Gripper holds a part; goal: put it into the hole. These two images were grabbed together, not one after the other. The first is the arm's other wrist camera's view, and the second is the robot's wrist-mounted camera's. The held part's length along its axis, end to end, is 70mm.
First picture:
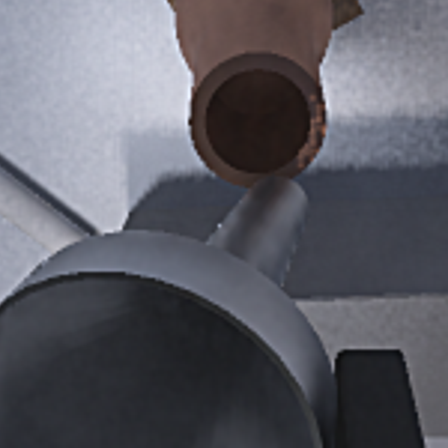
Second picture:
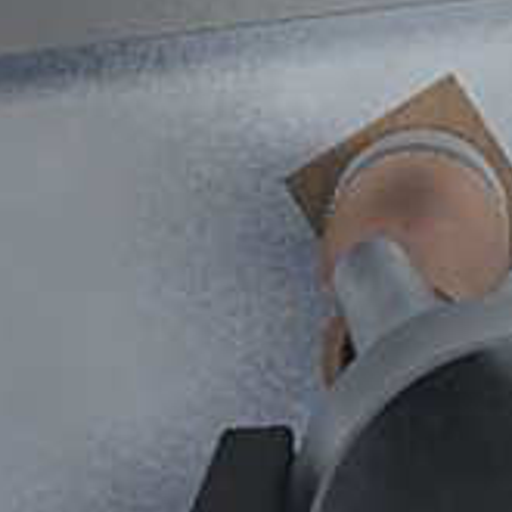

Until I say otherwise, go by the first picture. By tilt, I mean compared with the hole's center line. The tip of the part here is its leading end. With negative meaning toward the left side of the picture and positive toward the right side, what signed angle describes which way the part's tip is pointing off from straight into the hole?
+13.6°
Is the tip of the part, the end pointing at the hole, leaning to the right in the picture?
Yes
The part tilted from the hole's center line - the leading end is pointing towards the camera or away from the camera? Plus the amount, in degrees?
Away, 6.1°
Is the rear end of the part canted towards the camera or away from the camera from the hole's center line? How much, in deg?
Towards, 6.1°
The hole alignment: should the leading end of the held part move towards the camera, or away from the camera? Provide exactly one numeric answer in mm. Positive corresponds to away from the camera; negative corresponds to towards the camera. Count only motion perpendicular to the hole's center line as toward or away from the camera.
-13
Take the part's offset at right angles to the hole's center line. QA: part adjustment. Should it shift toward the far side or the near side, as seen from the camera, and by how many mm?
Near side, 13 mm
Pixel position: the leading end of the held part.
[276, 207]
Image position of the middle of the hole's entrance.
[257, 123]
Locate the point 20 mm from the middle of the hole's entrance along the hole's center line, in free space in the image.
[260, 178]
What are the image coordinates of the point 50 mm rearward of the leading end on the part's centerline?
[189, 356]
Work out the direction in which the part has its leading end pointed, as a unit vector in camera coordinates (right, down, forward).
[0.24, -0.56, 0.79]
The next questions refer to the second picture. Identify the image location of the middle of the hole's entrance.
[401, 359]
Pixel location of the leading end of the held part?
[373, 277]
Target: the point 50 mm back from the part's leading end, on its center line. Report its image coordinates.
[461, 444]
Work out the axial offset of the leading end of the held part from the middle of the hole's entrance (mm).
4 mm
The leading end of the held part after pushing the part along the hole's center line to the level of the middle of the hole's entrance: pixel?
[374, 269]
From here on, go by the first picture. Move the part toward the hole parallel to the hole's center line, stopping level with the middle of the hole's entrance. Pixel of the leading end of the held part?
[276, 197]
